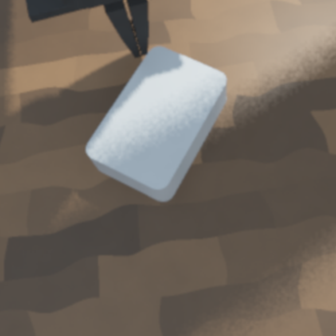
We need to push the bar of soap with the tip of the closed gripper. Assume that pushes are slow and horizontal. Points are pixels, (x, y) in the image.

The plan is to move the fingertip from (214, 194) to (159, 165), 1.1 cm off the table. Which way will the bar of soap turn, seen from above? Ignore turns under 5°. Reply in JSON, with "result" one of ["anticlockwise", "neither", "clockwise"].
{"result": "clockwise"}

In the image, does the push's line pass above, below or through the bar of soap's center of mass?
Below it

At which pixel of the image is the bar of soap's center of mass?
(161, 121)

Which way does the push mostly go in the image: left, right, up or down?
left
